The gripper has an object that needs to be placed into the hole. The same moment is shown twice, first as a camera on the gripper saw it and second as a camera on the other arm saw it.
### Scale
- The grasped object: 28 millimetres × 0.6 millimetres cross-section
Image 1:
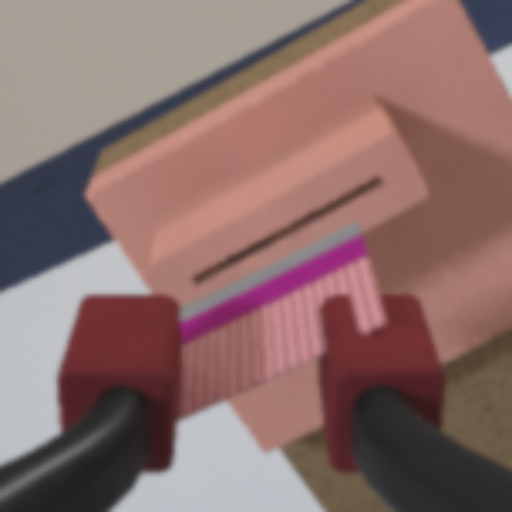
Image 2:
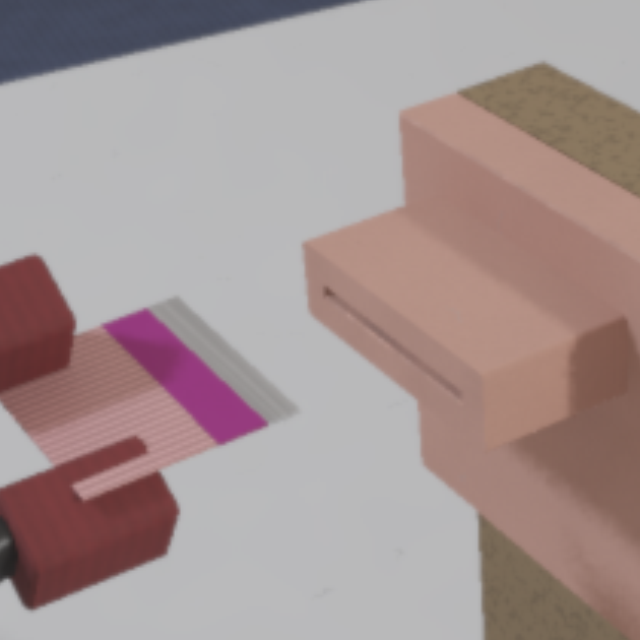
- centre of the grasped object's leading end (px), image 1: (251, 275)
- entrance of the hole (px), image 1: (287, 232)
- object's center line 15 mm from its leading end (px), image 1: (254, 334)
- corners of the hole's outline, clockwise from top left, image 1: (192, 278), (379, 176), (384, 185), (197, 286)
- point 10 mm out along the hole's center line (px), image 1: (290, 262)
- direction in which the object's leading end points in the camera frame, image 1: [-0.01, -0.18, 0.98]
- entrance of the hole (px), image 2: (389, 342)
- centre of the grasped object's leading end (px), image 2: (235, 351)
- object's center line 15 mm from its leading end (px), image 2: (115, 398)
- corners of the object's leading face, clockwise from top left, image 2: (179, 298), (297, 406), (297, 410), (179, 302)
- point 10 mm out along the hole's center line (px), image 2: (314, 371)
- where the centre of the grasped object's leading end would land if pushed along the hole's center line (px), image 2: (371, 300)
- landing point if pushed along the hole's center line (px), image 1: (250, 220)
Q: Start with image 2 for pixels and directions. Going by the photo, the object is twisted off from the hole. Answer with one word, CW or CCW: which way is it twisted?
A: CW
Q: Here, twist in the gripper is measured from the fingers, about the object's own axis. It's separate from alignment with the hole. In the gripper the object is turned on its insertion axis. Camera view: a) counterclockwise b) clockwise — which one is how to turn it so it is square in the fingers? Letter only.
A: b
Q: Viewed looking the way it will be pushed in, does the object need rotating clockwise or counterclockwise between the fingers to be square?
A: clockwise
